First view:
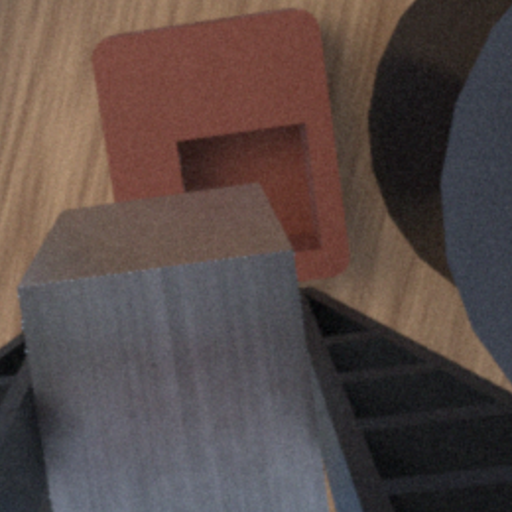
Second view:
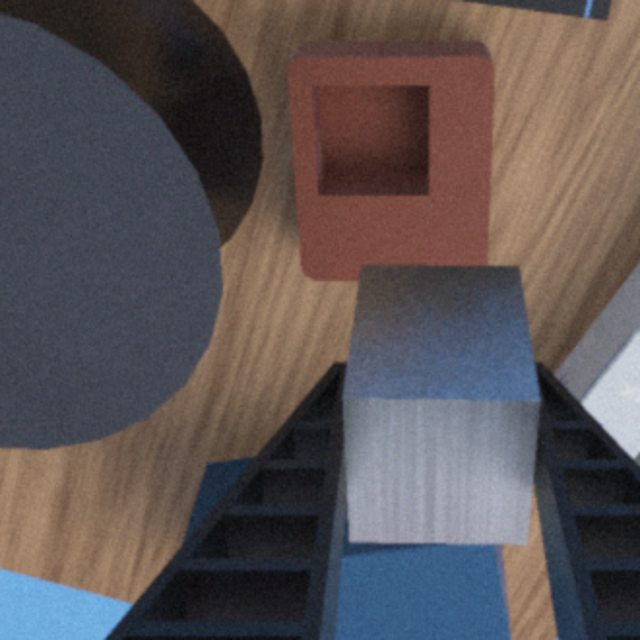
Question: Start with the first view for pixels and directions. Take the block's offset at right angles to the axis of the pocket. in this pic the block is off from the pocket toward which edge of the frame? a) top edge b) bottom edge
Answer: a
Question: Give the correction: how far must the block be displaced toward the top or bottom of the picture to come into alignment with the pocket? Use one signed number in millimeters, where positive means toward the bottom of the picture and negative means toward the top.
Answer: +4 mm
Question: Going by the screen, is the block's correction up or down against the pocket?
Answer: The correction is down on the screen.
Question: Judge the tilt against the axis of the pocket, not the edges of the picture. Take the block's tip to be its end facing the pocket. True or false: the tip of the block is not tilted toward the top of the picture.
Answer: True
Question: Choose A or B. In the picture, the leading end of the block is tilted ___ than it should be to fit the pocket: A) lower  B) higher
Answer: A
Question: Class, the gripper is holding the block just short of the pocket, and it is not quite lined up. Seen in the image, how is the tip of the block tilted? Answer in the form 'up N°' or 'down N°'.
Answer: down 2°
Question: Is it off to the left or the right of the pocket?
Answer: left
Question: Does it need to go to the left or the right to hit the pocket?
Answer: right
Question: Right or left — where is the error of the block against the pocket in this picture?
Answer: Left
